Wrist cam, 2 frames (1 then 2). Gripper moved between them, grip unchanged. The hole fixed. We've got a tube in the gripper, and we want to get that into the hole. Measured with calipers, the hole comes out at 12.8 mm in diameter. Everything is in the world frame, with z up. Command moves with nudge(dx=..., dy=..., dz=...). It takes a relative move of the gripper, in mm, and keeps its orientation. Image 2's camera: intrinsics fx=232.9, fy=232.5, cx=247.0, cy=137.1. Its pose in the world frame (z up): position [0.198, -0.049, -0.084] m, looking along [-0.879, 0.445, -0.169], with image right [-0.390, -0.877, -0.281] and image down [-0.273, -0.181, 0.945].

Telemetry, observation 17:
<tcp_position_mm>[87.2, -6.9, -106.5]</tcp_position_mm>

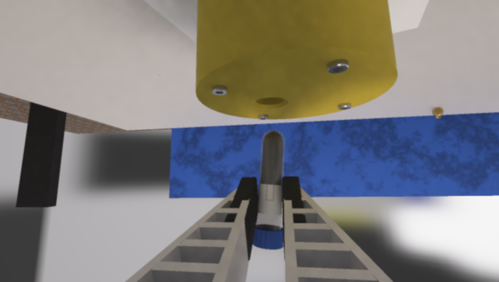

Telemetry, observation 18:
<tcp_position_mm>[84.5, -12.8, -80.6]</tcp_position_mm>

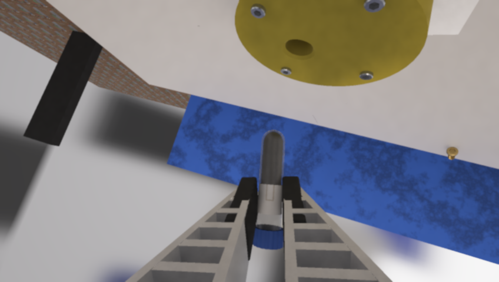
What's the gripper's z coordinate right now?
-80.6 mm
